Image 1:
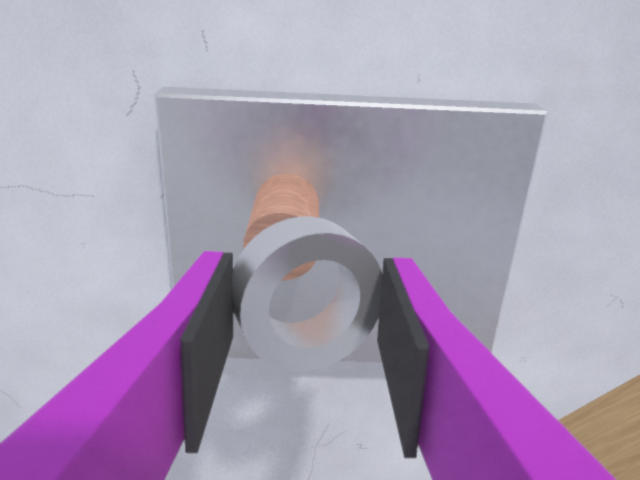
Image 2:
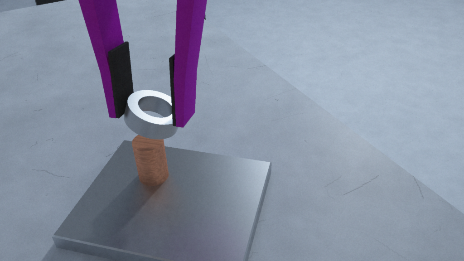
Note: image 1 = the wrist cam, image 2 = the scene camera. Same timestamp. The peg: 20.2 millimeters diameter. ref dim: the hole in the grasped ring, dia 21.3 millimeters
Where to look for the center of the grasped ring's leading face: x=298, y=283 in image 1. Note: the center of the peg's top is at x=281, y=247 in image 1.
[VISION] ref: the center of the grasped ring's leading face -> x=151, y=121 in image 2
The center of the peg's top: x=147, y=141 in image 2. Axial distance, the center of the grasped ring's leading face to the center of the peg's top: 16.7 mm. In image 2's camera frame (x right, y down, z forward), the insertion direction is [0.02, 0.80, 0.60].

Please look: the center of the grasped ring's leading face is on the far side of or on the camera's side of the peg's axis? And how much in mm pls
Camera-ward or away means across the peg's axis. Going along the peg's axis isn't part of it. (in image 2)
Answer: Camera's side, 3 mm
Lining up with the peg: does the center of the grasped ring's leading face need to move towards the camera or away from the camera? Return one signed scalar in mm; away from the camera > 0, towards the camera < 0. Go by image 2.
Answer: 3
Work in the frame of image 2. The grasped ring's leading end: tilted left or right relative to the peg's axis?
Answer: Left
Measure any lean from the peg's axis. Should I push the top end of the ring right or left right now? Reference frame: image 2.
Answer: Left
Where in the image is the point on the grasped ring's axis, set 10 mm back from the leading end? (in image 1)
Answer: x=313, y=301
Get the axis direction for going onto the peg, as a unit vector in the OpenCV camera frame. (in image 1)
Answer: [-0.01, -0.45, 0.90]
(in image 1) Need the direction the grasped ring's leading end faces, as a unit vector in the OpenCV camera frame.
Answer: [-0.36, -0.34, 0.87]
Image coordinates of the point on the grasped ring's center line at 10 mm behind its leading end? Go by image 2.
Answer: x=155, y=108
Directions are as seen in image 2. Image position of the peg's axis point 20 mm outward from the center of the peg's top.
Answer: x=143, y=115
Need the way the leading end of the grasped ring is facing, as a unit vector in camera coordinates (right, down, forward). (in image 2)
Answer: [-0.34, 0.76, 0.56]
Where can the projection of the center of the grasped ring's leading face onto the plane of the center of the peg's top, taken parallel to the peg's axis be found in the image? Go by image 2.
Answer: x=154, y=142
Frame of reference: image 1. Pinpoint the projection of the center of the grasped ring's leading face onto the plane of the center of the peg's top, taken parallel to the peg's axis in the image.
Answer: x=300, y=250
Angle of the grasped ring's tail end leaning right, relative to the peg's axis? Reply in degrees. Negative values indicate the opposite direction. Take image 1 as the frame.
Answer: 20
